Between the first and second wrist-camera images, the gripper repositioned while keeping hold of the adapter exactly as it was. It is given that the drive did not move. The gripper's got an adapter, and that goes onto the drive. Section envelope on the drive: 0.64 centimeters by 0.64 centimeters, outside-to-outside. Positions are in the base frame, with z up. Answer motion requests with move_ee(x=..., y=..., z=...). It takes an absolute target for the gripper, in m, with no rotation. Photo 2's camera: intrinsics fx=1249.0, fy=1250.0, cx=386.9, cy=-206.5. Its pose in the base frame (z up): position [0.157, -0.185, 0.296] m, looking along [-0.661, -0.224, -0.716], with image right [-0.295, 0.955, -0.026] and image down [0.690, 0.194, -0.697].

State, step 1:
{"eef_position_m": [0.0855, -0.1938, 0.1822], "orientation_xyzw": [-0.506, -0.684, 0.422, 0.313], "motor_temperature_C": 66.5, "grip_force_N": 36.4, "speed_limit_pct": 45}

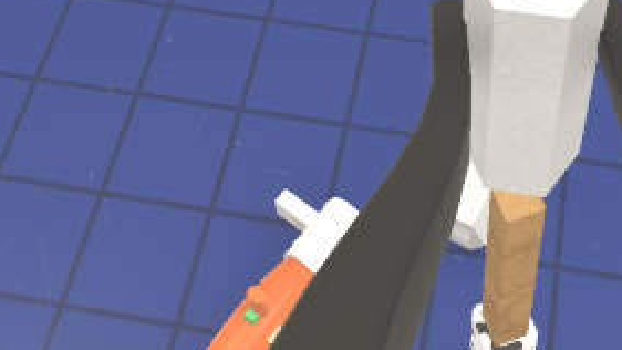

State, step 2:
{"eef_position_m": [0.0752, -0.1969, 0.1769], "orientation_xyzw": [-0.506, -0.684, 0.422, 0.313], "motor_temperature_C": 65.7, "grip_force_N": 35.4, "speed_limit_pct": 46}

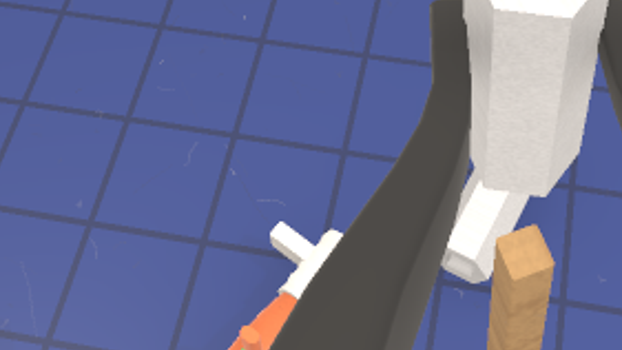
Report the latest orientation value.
[-0.506, -0.684, 0.422, 0.313]
